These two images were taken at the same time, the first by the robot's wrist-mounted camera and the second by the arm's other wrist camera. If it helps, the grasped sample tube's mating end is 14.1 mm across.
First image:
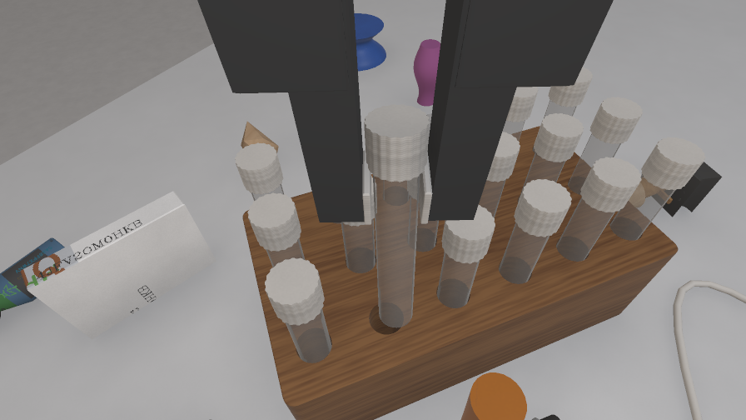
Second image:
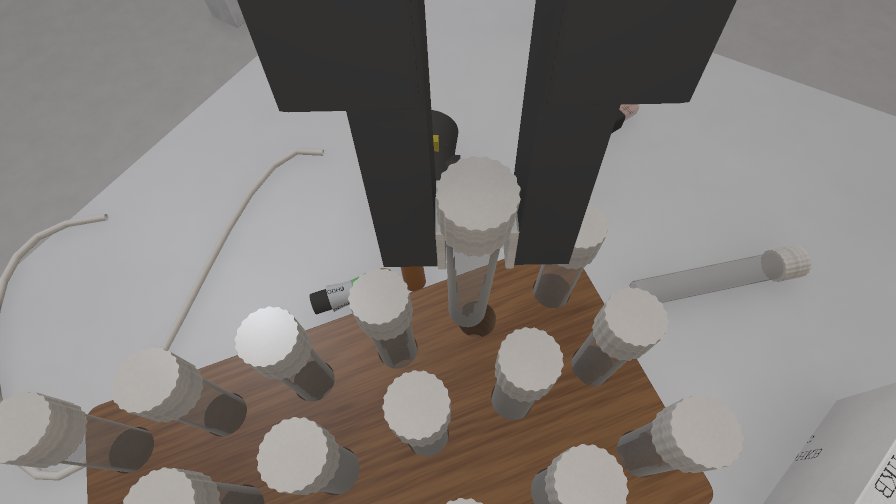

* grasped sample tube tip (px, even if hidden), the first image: [395, 314]
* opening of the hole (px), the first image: [386, 318]
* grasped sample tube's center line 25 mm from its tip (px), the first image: [395, 277]
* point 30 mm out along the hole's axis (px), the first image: [386, 281]
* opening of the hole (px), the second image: [476, 318]
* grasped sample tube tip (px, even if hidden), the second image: [467, 309]
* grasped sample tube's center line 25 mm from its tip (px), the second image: [468, 290]
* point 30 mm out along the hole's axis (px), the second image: [479, 287]
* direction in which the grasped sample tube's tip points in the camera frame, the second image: [0.01, 0.37, 0.93]
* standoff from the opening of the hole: 6.3 mm
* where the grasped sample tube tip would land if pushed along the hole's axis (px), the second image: [466, 315]
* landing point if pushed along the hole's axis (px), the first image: [395, 320]

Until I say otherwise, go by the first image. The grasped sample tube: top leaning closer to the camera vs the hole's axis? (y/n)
no

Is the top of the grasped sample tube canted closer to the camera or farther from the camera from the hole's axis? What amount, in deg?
6° farther

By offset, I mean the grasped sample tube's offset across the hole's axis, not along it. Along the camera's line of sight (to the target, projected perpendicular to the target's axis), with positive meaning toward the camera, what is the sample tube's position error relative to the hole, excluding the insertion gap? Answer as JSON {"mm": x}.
{"mm": 1.3}

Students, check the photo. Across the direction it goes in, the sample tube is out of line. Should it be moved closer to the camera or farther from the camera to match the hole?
Farther

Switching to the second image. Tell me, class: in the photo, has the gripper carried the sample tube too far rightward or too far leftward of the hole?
It has carried it too far leftward.

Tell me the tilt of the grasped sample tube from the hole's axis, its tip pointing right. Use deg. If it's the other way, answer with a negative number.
-1

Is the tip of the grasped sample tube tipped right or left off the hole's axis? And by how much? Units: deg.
1° left
